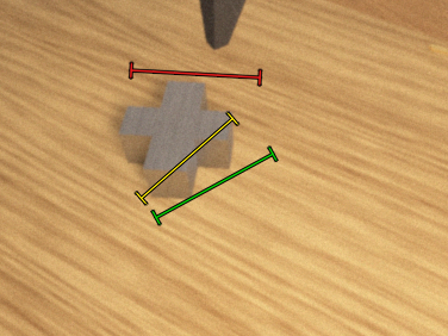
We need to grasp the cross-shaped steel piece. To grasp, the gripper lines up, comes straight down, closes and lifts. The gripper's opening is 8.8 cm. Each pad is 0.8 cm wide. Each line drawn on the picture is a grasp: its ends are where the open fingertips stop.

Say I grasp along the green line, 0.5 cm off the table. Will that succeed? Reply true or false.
false
